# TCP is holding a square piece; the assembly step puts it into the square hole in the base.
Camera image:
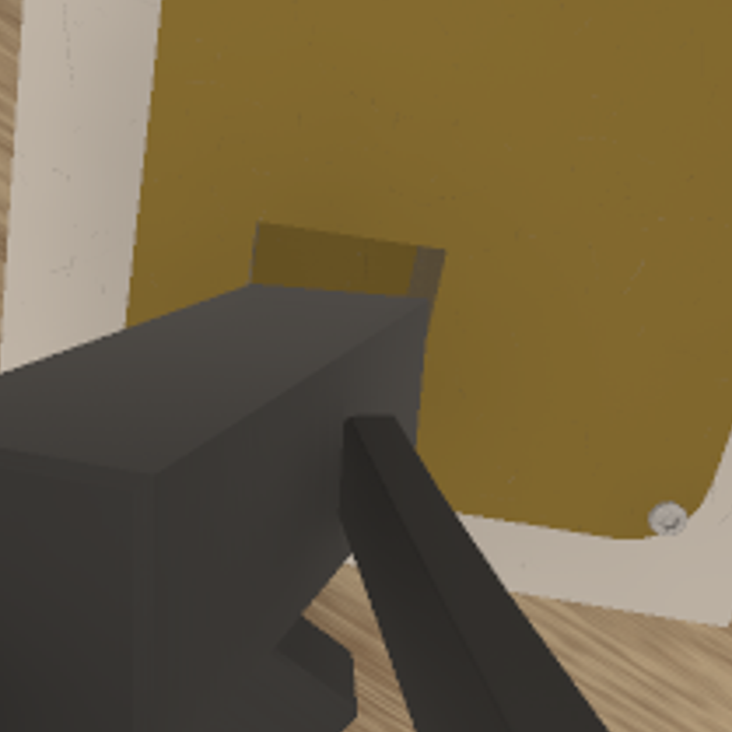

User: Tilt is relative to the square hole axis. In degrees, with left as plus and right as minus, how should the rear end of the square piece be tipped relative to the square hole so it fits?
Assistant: -20°

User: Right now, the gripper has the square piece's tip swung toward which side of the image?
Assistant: Right

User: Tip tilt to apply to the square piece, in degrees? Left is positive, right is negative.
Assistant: +20°

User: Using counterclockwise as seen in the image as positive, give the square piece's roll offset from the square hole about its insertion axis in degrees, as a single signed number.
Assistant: 7

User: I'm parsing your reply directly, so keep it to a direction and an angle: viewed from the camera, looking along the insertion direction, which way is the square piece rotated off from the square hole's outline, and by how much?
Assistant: counterclockwise 7°

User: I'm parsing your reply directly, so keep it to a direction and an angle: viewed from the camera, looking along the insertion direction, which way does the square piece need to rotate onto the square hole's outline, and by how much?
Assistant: clockwise 7°

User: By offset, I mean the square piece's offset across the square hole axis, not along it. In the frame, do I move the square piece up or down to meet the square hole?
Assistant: up

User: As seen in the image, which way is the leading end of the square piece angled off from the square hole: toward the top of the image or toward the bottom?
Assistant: bottom

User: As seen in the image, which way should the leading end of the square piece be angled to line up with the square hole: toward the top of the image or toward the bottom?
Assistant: top
